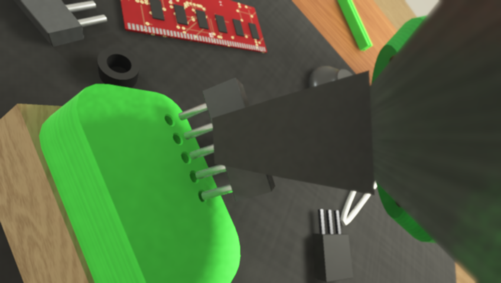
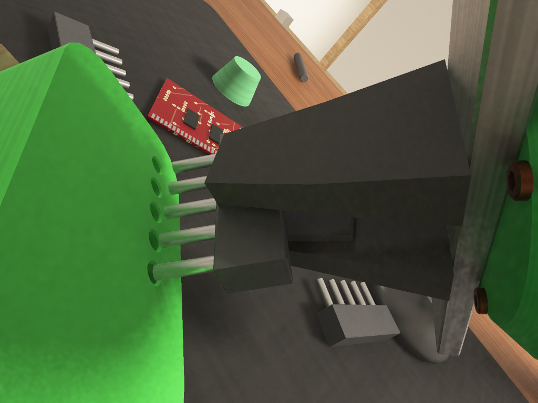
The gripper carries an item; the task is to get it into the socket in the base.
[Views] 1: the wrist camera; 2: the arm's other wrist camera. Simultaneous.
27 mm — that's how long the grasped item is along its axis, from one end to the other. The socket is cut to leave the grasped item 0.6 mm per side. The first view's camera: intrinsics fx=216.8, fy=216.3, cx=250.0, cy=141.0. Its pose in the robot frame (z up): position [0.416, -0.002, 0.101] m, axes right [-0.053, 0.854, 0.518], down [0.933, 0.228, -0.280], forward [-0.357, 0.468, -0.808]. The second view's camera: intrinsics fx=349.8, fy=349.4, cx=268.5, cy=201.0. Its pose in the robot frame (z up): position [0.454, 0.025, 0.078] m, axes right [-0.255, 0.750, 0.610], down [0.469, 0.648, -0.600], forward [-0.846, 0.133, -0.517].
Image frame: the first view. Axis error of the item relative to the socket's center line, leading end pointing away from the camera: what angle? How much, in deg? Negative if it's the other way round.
-6
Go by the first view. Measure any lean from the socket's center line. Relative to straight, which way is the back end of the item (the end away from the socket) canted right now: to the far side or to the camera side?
Far side
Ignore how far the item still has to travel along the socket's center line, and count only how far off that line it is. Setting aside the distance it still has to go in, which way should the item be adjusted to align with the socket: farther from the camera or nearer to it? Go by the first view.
Nearer
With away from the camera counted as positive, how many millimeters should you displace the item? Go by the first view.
-1 mm
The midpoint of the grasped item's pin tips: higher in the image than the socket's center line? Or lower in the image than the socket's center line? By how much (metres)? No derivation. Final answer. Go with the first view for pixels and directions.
0.000 m
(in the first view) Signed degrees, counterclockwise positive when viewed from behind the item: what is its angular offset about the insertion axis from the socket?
-4
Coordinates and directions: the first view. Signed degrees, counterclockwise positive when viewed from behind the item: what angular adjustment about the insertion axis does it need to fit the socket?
+4
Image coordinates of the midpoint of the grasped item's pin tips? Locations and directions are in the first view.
[192, 155]
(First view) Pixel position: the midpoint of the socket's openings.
[186, 157]
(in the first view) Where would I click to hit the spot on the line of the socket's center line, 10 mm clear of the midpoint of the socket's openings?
[206, 147]
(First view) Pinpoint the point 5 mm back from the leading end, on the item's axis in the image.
[203, 151]
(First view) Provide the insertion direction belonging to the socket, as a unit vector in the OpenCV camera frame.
[-0.85, 0.41, 0.33]
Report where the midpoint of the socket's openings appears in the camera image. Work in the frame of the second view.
[156, 212]
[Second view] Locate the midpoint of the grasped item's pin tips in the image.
[166, 213]
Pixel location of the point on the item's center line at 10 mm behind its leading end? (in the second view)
[208, 205]
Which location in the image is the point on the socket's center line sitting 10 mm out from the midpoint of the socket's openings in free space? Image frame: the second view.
[196, 198]
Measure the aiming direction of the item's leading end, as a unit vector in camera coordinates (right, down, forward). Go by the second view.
[-0.98, 0.17, 0.08]
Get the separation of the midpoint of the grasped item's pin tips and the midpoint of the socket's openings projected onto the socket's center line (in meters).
0.002
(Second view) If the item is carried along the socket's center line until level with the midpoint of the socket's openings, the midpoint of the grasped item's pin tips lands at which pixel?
[158, 215]
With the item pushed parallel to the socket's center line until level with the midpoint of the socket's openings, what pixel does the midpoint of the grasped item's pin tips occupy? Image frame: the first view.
[188, 157]
